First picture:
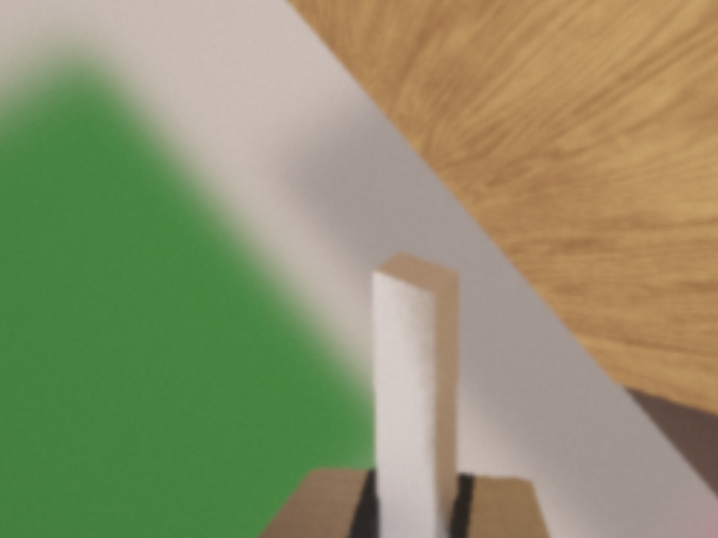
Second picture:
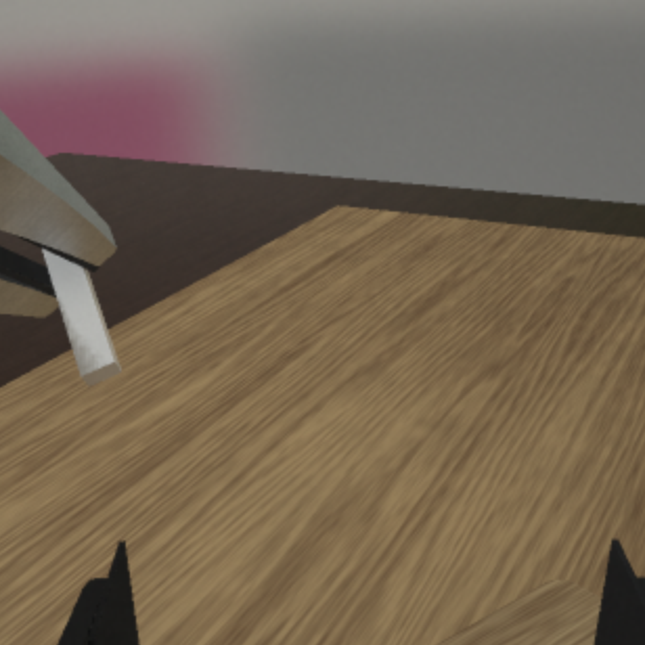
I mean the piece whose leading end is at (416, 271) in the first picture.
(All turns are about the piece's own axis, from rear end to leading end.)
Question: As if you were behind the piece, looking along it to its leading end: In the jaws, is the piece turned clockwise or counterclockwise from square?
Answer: counterclockwise
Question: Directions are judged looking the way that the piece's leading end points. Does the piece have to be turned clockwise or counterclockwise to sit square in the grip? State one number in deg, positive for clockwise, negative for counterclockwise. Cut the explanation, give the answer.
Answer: 26.4
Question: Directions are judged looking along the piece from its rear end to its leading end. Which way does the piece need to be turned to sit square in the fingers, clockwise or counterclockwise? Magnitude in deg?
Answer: clockwise, 26.4 deg
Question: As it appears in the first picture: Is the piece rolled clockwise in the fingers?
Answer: yes
